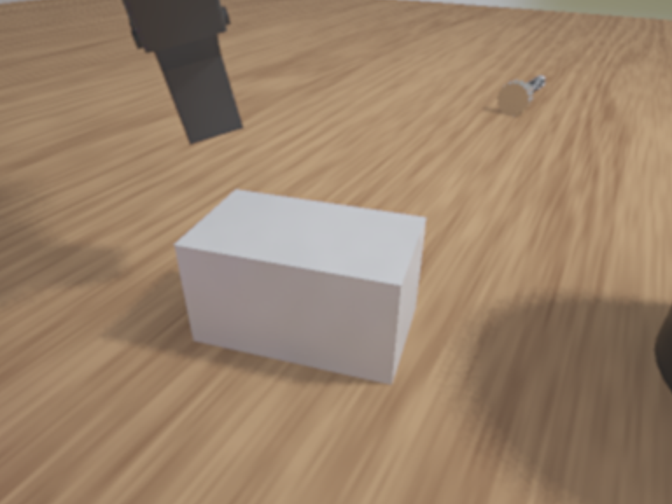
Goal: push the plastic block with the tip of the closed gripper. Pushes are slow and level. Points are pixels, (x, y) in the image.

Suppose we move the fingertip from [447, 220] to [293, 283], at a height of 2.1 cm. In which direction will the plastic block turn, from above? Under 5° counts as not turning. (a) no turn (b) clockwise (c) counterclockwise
b
